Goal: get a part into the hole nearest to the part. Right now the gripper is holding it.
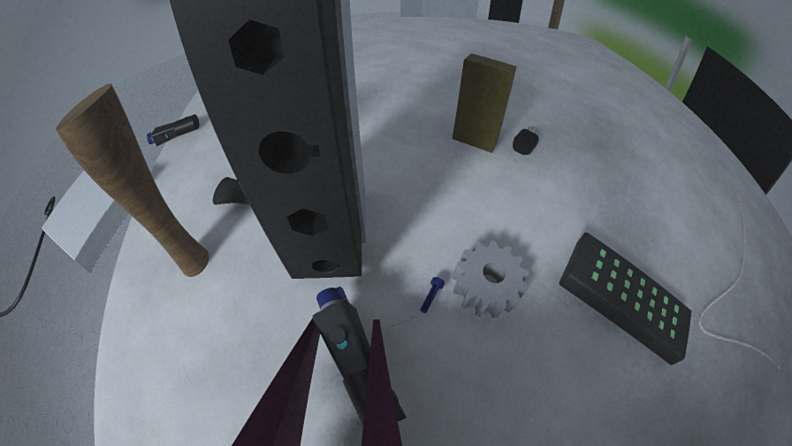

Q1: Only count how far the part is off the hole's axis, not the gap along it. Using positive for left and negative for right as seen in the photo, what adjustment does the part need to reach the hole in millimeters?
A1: +2 mm

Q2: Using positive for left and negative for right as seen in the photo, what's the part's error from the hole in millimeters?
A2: -2 mm

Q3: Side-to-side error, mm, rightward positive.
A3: 2 mm

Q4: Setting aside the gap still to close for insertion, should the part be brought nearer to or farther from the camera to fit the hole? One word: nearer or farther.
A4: nearer

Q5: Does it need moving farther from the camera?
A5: No.

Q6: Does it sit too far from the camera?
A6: Yes.

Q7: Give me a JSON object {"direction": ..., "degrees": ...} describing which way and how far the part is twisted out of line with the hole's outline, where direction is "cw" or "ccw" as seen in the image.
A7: {"direction": "ccw", "degrees": 13.2}

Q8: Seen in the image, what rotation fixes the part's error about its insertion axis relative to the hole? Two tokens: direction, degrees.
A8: clockwise 13.2

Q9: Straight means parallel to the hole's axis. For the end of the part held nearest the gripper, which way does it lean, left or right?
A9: right

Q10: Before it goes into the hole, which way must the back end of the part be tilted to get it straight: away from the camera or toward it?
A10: The back end must be tilted 5.0° away from the camera.

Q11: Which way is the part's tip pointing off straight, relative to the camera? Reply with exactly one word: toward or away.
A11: away
